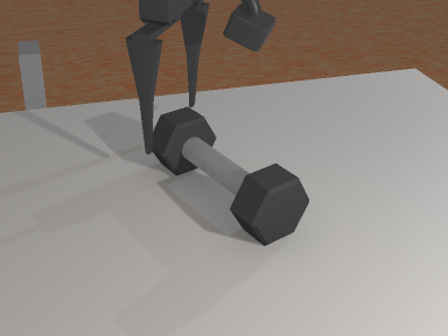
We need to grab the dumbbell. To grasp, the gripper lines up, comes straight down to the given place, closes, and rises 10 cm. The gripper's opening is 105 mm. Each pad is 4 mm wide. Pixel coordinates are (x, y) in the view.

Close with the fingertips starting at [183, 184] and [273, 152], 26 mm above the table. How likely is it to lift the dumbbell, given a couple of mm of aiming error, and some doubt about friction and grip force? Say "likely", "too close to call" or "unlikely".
likely
